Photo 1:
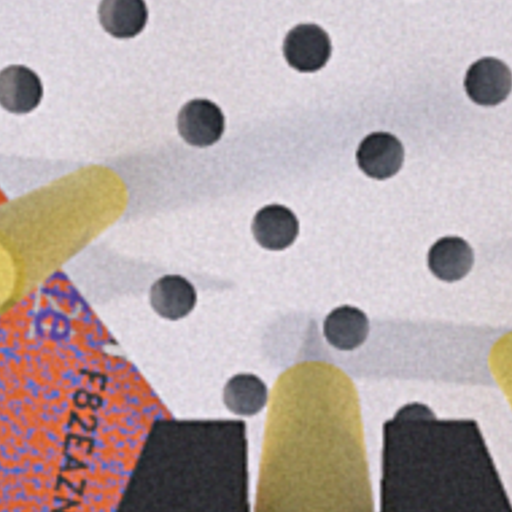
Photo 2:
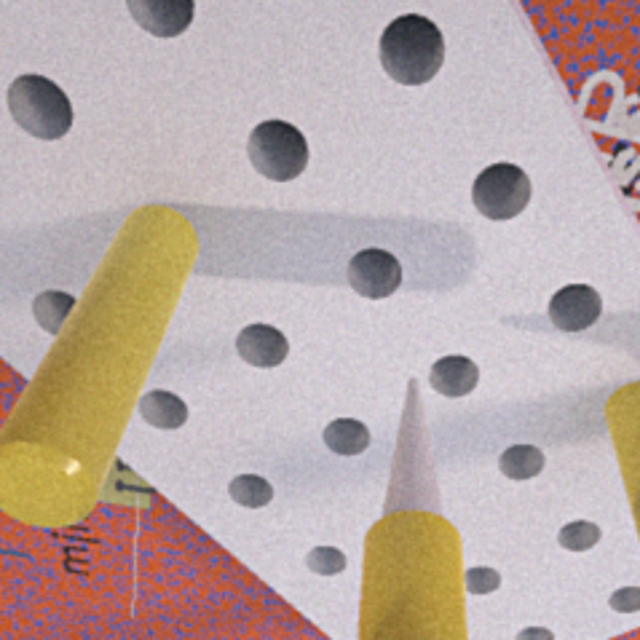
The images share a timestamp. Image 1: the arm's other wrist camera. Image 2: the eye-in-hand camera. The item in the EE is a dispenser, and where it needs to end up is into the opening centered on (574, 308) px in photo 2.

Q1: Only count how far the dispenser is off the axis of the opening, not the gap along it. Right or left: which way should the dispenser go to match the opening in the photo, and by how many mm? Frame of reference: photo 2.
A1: Right, 26.4 mm
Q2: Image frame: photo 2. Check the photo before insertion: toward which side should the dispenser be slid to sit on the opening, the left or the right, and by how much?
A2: The right, 26.4 mm
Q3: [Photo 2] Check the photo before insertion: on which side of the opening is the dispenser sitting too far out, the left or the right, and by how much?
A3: The left, 26.4 mm
